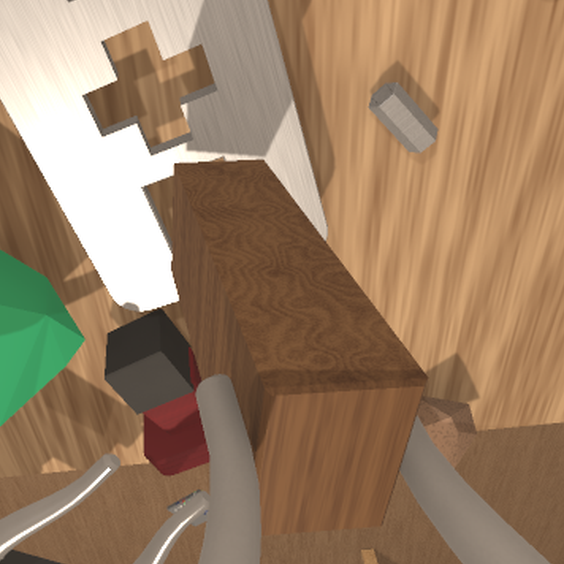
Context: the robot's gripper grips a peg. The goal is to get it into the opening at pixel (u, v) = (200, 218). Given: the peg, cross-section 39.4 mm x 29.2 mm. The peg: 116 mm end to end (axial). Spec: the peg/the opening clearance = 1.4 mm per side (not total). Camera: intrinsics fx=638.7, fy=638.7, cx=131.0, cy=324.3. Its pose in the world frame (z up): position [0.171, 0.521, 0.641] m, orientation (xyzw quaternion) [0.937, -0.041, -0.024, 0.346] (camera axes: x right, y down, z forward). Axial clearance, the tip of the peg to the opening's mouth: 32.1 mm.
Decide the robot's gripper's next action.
Swing the peg's back end 7° left and 6° farther from the camera, pivoting on its tip. Turn it 23° counterclockwise, as seen from its back end. Move the peg 5.1 mm left and 19.3 mm farther from the camera. Then guide it straight in.
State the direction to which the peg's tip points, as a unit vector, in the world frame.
[-0.11, -0.11, -0.99]
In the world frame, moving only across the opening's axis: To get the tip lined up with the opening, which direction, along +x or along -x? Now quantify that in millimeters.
3.0 mm -x
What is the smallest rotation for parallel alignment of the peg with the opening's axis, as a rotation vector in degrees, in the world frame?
[6, -6, 0]
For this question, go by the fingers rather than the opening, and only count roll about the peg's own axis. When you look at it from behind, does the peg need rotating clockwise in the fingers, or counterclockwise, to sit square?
clockwise
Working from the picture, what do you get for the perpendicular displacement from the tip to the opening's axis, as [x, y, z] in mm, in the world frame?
[-3.0, -19.7, 0.0]
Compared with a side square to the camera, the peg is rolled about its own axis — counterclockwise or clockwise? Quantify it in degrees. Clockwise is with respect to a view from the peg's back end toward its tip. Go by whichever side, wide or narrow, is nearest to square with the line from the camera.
26° clockwise
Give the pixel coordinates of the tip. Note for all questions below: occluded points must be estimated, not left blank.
(214, 216)
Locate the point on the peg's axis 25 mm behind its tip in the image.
(230, 250)
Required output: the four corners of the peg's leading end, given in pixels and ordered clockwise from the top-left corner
(176, 164), (259, 161), (249, 263), (173, 267)
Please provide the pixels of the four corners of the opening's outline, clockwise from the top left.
(143, 188), (223, 158), (254, 246), (181, 270)
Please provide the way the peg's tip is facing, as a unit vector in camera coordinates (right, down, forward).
[-0.08, -0.55, 0.83]
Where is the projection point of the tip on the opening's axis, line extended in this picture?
(206, 264)
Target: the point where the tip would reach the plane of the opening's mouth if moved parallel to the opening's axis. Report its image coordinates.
(207, 172)
